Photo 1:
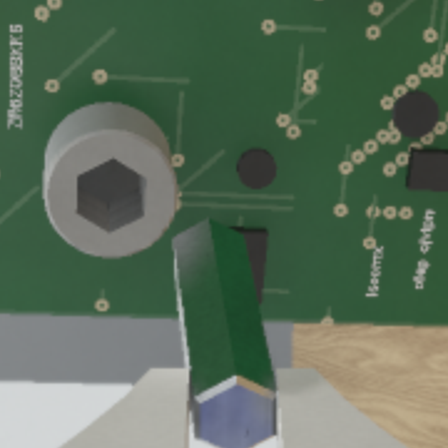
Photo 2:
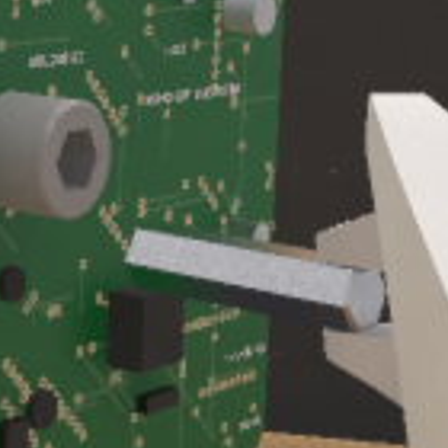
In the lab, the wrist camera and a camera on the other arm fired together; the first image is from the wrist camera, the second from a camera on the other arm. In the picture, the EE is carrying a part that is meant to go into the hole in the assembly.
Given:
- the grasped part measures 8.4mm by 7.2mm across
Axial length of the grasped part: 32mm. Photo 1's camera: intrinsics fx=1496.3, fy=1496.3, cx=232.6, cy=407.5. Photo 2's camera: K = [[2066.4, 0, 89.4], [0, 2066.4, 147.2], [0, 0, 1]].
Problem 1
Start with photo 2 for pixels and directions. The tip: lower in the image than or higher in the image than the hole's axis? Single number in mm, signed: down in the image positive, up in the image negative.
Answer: 9.8

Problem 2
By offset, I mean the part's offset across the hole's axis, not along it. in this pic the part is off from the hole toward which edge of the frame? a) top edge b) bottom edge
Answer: b

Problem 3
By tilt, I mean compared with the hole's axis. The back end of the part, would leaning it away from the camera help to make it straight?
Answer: Yes

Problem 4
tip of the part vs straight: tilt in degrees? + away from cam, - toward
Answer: +5°

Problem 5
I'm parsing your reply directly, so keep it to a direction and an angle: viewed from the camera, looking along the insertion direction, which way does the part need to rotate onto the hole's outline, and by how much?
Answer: clockwise 5°

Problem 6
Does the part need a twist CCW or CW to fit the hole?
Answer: It needs a 5° twist CW.

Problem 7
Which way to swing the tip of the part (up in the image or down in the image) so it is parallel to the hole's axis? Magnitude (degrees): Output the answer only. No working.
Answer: Down, 1 degree

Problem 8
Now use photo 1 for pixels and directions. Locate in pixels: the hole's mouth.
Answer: [111, 196]

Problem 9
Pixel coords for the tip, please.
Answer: [208, 252]

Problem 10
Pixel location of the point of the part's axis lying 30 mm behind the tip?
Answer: [234, 407]

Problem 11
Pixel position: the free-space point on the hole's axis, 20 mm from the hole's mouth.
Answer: [118, 263]

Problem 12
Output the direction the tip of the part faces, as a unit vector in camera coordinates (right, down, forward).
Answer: [-0.09, -0.54, 0.84]

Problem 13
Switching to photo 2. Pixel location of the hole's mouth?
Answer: [77, 160]

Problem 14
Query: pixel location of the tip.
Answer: [145, 253]

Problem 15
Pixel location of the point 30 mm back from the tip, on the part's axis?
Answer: [352, 295]

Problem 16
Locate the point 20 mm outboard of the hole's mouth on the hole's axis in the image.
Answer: [214, 180]

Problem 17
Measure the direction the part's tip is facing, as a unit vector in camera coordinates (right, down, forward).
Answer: [-0.74, -0.12, 0.66]

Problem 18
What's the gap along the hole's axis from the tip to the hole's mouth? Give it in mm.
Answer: 11.7 mm

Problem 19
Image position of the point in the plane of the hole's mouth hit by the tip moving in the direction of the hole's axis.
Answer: [66, 239]

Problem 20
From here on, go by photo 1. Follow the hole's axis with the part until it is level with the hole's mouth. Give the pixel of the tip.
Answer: [198, 214]
